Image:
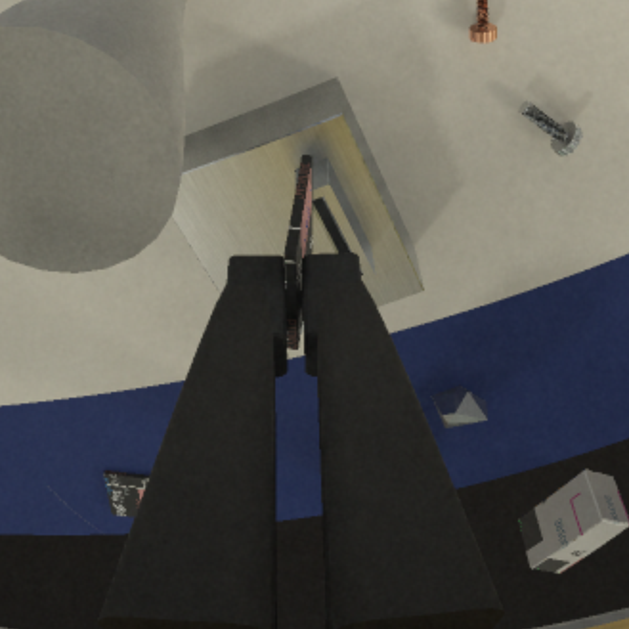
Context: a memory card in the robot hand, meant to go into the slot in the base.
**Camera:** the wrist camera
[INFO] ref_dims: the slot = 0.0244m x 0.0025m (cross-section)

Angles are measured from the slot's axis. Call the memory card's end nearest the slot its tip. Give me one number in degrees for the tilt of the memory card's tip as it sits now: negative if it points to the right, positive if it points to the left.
-6°
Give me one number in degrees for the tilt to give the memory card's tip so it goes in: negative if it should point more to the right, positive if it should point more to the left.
+6°
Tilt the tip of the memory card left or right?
Left
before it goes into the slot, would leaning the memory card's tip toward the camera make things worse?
yes
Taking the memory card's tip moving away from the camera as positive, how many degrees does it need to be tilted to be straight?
2°
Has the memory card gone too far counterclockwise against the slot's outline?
No
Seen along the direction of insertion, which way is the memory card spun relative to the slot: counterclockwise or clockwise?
It's spun clockwise.
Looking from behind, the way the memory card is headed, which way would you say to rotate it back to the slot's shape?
Counterclockwise.
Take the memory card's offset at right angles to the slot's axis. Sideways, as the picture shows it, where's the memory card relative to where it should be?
Too far left
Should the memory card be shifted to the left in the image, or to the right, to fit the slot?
It should be shifted to the right.
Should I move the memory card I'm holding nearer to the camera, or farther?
I should move it farther.
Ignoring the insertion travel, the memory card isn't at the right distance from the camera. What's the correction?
Move it farther from the camera.
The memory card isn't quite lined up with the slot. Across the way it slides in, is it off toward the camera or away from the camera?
toward
